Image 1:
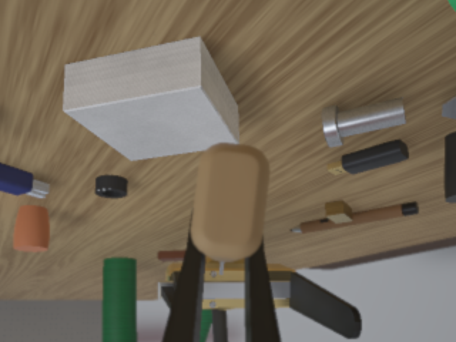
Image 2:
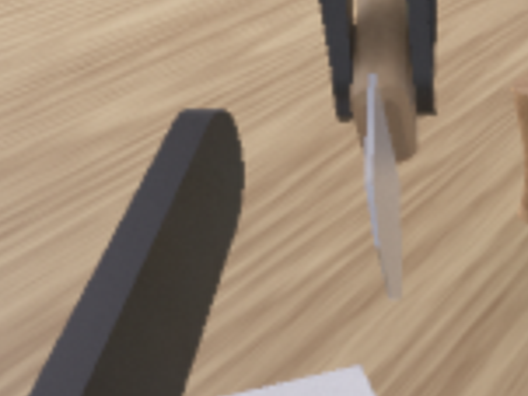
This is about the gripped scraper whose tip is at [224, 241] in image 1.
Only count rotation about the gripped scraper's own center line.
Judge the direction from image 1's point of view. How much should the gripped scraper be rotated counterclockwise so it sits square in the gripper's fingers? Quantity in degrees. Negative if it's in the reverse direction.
5
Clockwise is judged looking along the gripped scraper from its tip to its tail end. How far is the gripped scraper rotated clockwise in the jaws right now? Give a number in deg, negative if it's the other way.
-5
